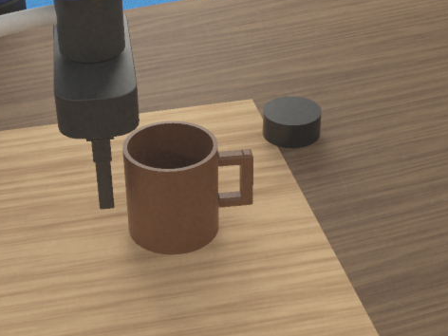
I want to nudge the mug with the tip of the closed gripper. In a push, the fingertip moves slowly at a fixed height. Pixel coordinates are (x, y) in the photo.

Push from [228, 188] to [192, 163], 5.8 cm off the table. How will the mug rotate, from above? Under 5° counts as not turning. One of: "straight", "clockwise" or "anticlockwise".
anticlockwise
